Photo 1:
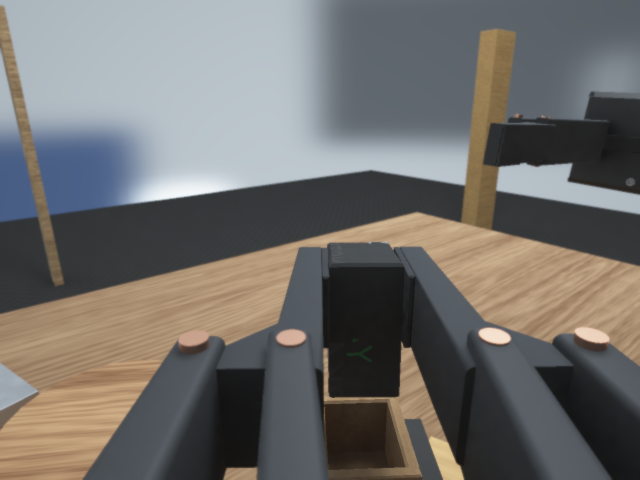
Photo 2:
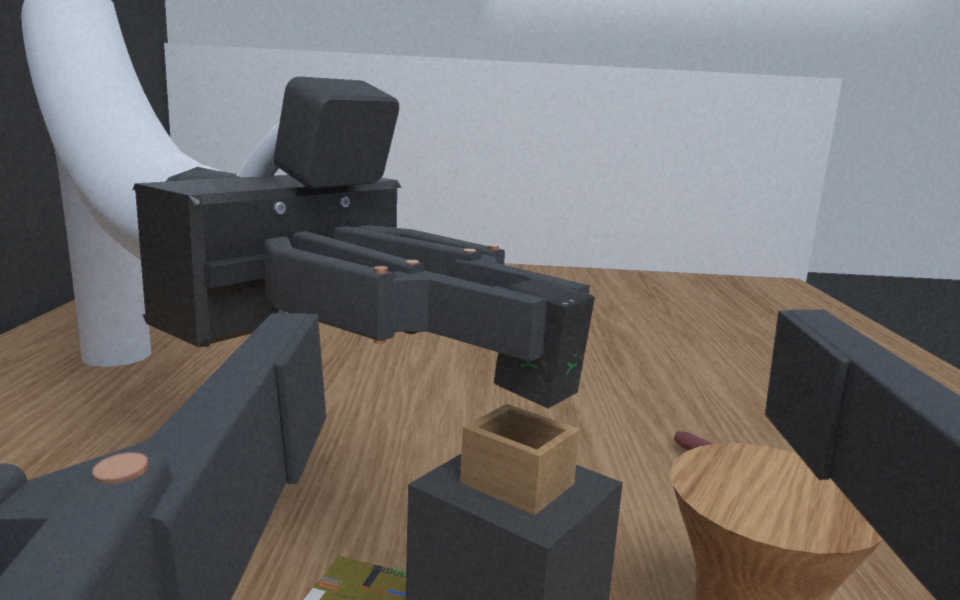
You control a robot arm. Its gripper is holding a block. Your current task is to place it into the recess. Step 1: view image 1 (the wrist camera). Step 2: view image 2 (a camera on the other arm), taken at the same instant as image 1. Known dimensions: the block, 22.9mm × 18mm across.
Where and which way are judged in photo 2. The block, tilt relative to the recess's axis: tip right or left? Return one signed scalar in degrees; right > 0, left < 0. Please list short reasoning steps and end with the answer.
Tip at [535, 389]
30 mm back along its center line: [548, 307]
If it were straight, that would be at [541, 305]
The difference has a component of 6.7 px right
At about 3.04 px/mm, that's 6.7 / 3.04 = 2.2 mm
Its top leans asin(2.2 / 30) = 4° that way, so its tip points left
Answer: -4
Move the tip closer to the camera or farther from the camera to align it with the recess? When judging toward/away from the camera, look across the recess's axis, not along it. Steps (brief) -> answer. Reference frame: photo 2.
Photo 2: tip at [535, 389], recess at [521, 427]
Photo 1: tip at [360, 375], recess at [361, 430]
Let g be the gap along the axis, d the offset away from photo 2's camera, and s the offset to the right in photo 2
s ≈ 3.8 mm
In photo 2 it looks 12.9 mm out along the axis: 0.9 g + 0.43 d = 12.9
In photo 1 it looks 14.3 mm out along the axis: 0.74 g - 0.43 d + 0.52 s = 14.3
Solving: g = 15.4 mm, d = -2.2 mm
Answer: Farther
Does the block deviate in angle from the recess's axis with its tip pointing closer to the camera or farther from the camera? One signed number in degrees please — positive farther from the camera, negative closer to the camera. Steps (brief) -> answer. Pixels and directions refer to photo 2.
If it were straight, the block would be seen about 67° from end-on
It's seen about 65° from end-on
Its top leans 67 - 65 = 2° closer to the camera, so its tip points farther from the camera
Answer: 2
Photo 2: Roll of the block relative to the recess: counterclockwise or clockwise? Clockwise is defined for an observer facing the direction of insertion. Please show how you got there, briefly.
Across its tip, its midline runs from [510, 378] to [561, 401]
Matched to the recess, that would run from [509, 379] to [562, 401]
So it's rolled about 2° clockwise
Answer: Clockwise
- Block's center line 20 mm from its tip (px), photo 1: [361, 309]
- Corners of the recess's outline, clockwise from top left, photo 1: [324, 402], [387, 400], [405, 465], [328, 468]
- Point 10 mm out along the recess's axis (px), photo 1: [361, 401]
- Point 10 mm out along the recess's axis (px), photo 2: [523, 400]
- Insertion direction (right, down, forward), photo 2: [-0.05, 0.96, 0.27]
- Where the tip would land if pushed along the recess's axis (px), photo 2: [532, 430]
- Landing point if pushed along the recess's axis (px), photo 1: [358, 419]
